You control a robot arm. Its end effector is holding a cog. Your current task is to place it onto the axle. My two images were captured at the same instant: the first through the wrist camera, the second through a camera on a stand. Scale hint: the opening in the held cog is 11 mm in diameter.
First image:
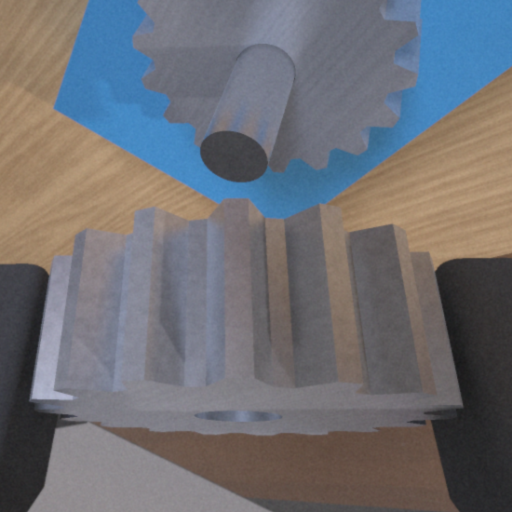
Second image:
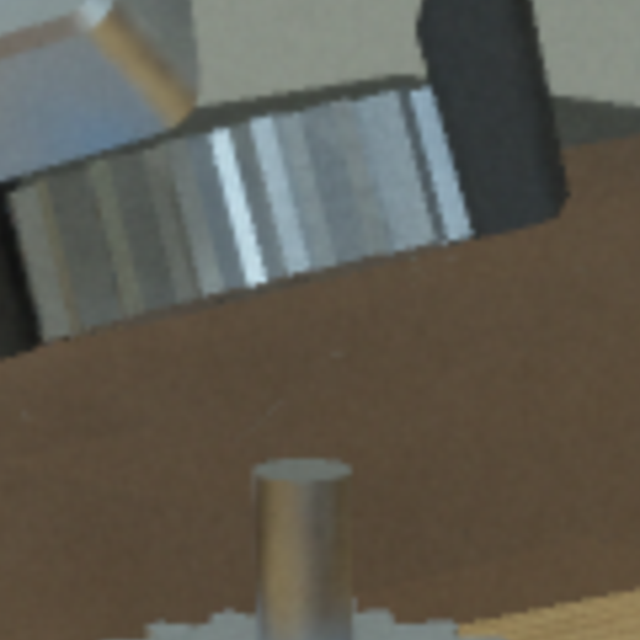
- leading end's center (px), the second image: (261, 289)
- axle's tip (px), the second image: (302, 469)
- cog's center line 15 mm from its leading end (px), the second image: (228, 158)
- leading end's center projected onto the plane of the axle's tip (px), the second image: (264, 455)
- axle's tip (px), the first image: (233, 157)
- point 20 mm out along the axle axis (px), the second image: (299, 291)
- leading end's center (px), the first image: (235, 289)
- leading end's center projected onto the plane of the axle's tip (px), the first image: (264, 191)

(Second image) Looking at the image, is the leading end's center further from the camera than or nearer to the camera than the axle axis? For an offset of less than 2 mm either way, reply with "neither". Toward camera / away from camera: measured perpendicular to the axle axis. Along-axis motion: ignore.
further

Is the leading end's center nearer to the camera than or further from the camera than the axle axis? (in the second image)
further
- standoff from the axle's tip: 18.8 mm
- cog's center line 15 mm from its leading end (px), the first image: (237, 402)

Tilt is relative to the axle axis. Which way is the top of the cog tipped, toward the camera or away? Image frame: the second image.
away

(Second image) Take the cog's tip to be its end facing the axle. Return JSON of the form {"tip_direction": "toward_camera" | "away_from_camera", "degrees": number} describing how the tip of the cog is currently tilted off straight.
{"tip_direction": "toward_camera", "degrees": 13}

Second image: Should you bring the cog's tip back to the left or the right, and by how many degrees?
The left, 13°
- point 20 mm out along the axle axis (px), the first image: (195, 263)
